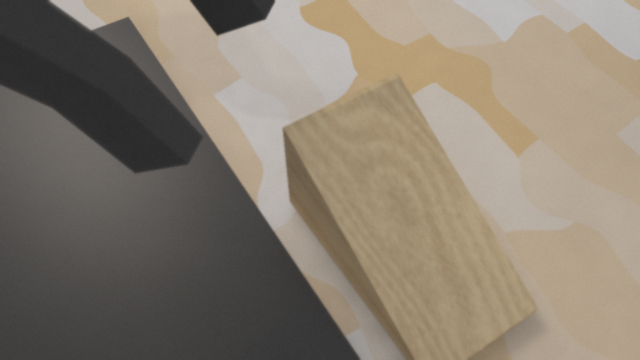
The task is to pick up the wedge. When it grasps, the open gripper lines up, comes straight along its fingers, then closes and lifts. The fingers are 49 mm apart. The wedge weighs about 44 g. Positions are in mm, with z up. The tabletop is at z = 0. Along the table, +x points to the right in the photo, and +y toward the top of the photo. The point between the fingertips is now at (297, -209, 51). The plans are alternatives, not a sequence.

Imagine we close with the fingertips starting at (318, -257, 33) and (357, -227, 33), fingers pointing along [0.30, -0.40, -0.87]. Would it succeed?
No.

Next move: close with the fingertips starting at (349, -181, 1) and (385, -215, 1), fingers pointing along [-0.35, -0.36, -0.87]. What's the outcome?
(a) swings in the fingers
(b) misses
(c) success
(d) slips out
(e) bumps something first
e

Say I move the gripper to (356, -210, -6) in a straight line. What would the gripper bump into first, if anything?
The wedge

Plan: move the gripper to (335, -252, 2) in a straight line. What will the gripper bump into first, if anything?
The wedge

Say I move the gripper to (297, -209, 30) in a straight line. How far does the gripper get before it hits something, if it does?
All the way
